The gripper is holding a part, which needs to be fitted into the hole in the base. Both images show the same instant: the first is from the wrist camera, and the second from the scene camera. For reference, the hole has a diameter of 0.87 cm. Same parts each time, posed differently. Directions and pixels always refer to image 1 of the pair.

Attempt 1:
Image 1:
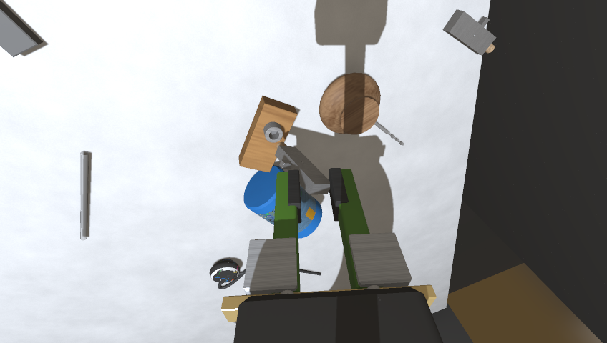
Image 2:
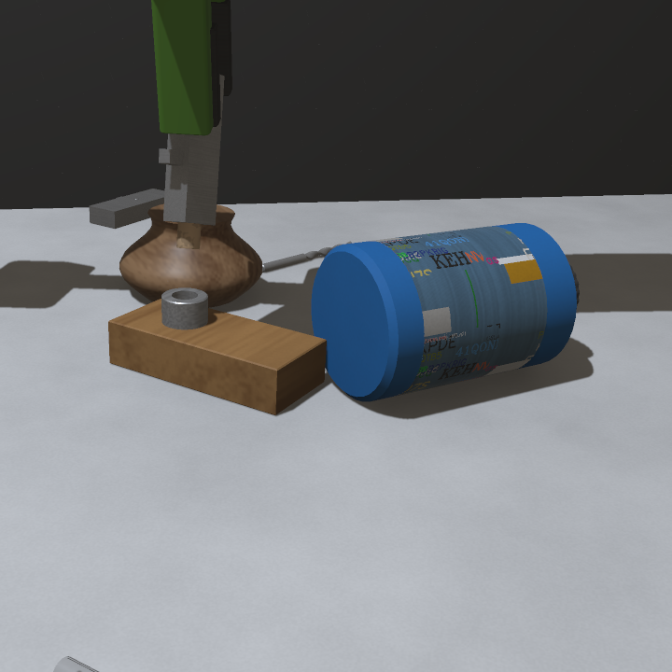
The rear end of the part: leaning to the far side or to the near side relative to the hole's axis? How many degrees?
far side, 3°

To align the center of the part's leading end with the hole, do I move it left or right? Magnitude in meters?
left, 0.002 m
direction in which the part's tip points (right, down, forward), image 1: [-0.52, -0.56, 0.64]

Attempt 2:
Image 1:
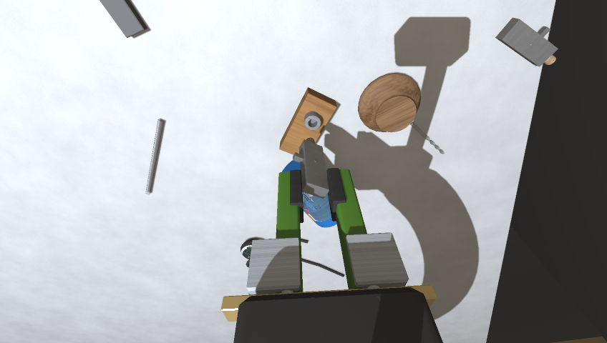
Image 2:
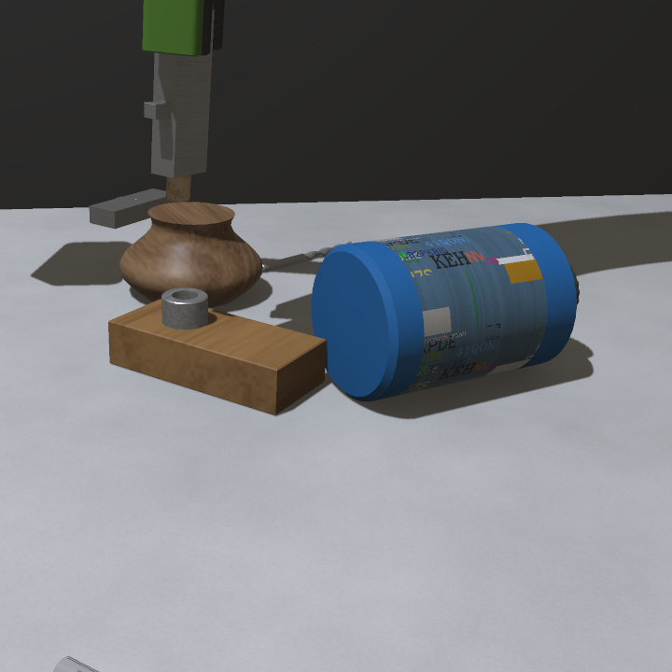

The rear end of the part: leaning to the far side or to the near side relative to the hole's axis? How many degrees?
far side, 2°

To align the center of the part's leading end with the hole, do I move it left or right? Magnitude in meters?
right, 0.003 m
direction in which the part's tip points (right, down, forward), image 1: [-0.04, -0.65, 0.76]

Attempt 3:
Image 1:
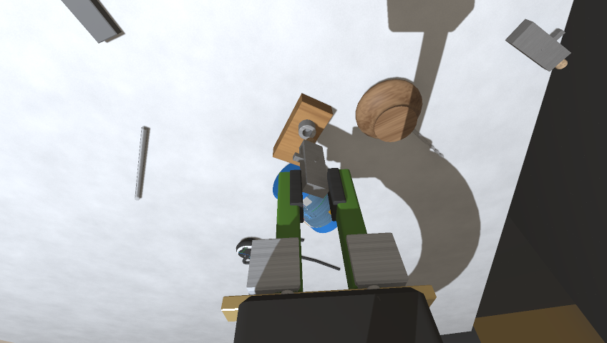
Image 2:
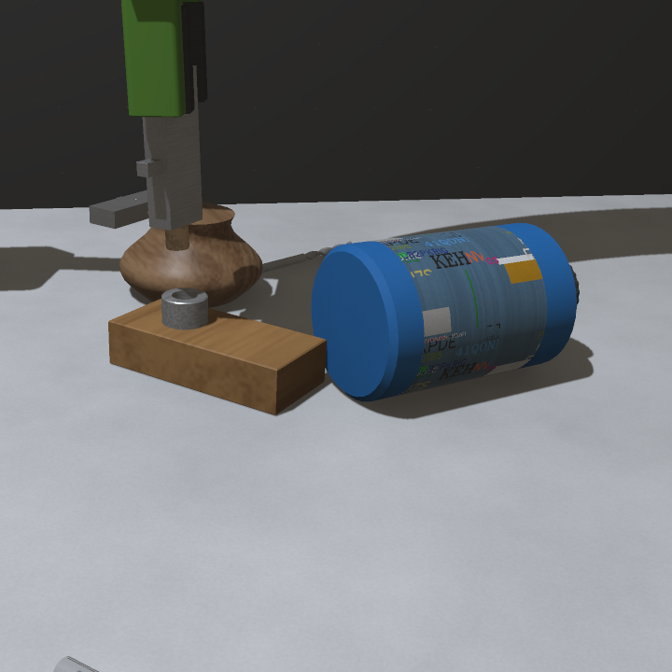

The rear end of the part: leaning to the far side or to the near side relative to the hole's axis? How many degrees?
near side, 3°

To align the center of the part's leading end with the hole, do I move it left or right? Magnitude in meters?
left, 0.002 m
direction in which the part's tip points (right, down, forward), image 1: [-0.04, -0.65, 0.76]
